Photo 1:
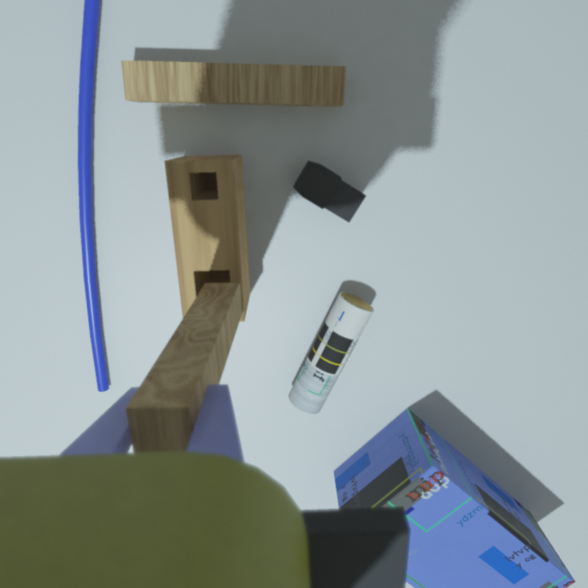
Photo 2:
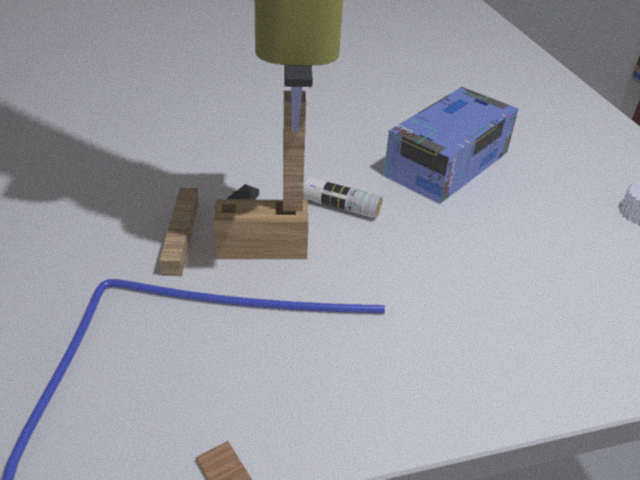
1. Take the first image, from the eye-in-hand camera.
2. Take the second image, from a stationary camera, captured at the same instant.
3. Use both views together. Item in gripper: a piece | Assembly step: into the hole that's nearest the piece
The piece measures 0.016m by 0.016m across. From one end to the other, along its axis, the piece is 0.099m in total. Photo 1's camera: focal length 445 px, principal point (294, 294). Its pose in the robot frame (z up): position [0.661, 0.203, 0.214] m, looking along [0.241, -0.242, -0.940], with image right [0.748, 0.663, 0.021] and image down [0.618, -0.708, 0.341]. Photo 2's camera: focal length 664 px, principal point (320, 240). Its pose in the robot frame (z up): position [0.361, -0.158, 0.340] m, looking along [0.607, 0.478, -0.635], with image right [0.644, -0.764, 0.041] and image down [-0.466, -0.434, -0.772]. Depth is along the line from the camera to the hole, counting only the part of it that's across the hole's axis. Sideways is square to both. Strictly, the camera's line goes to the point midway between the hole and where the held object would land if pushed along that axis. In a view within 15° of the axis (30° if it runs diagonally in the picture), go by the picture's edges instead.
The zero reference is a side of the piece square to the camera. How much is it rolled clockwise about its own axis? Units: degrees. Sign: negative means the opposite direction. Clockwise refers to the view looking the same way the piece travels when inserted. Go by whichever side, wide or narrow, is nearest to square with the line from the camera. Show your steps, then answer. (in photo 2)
Across its tip, its midline runs from (282, 204) to (302, 204)
Square to the camera, that would run from (282, 204) to (302, 205)
So it's rolled about 2° counterclockwise
Answer: -2
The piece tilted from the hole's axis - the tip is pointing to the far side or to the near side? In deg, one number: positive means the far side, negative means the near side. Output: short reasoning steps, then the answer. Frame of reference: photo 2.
Tip at (292, 204)
50 mm back along its center line: (293, 153)
If it were straight, that would be at (293, 152)
The difference has a component of 1.3 px to the near side
At about 0.7 px/mm, that's 1.3 / 0.7 = 1.9 mm
Its back end leans asin(1.9 / 50) = 2° that way, so its tip points to the far side
Answer: 2
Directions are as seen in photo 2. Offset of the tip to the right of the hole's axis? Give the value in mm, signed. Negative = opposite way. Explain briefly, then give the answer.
Tip at (292, 204), hole at (285, 208)
Gap along the axis ≈ 0.4 mm
Pushed straight in, it lands at (292, 205)
Its miss has a component of 6.9 px right
Scale that way ≈ 1.24 px/mm
Offset = 6.9 / 1.24 = 5.6 mm
Answer: 5.6
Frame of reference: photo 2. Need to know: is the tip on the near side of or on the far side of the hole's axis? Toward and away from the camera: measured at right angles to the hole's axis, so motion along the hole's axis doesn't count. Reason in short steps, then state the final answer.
Photo 2: tip at (292, 204), hole at (285, 208)
Photo 1: tip at (223, 299), hole at (213, 287)
Let g be the gap along the axis, d the offset away from photo 2's camera, and s the offset to the right in photo 2
s ≈ 5.6 mm
In photo 2 it looks 3.2 mm out along the axis: 0.8 g + 0.6 d = 3.2
In photo 1 it looks 6.7 mm across the axis (right is positive): 0.89 d + 0.45 s = 6.7
Solving: g = 0.5 mm, d = 4.7 mm
Answer: Far side
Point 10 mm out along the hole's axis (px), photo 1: (209, 295)
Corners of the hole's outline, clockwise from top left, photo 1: (193, 270), (229, 269), (232, 303), (196, 304)
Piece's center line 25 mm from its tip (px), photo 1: (213, 320)
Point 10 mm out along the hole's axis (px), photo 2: (285, 198)
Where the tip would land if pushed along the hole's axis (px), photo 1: (223, 298)
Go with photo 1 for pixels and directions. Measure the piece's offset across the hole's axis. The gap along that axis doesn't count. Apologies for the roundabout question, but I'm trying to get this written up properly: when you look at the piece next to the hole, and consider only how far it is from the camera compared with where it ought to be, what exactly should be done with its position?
Move it closer to the camera
